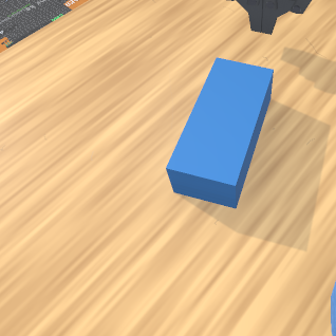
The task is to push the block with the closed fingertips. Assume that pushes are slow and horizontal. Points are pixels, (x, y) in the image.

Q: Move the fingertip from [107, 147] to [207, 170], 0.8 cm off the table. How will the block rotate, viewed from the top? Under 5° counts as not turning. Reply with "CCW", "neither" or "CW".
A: CCW
